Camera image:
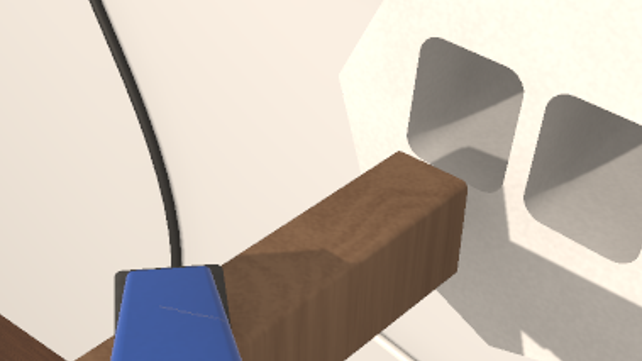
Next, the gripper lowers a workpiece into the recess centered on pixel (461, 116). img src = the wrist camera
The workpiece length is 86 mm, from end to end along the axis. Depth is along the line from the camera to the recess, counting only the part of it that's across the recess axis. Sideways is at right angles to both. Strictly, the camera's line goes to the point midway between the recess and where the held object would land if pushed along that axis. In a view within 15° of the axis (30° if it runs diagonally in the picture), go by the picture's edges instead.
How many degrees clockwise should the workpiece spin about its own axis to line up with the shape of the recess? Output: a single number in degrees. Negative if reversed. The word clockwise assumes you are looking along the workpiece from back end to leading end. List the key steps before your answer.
Across its leading end, its midline runs from (400, 195) to (460, 225)
Matched to the recess, that would run from (400, 193) to (460, 227)
So it's rolled about 4° anticlockwise
Answer: 4
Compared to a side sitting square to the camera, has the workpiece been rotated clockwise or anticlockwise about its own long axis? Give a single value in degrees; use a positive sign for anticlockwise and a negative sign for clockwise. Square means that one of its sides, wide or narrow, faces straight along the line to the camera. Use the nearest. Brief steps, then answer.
Across its leading end, its midline runs from (400, 195) to (460, 225)
Square to the camera, that would run from (407, 181) to (452, 239)
So it's rolled about 36° anticlockwise
Answer: 36
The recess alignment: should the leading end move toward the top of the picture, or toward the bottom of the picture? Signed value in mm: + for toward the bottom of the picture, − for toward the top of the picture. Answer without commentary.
-8.0
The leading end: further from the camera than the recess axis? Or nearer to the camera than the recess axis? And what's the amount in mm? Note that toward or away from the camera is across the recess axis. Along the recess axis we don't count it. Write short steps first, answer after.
Leading end at (429, 210), recess at (461, 116)
Gap along the axis ≈ 6.7 mm
Pushed straight in, it lands at (458, 189)
Its miss has a component of 46.9 px further from the camera
Scale that way ≈ 5.31 px/mm
Offset = 46.9 / 5.31 = 8.8 mm
Answer: 8.8 mm further
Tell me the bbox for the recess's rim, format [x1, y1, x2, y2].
[404, 30, 528, 200]
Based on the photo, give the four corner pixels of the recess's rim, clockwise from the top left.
(423, 30), (528, 75), (499, 200), (404, 150)
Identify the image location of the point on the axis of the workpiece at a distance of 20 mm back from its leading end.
(334, 278)
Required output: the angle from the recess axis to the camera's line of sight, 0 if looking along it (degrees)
43
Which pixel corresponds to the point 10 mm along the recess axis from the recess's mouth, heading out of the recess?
(416, 145)
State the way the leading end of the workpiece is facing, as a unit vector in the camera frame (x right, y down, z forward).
[0.76, -0.39, 0.52]
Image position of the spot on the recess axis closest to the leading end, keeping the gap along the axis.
(431, 135)
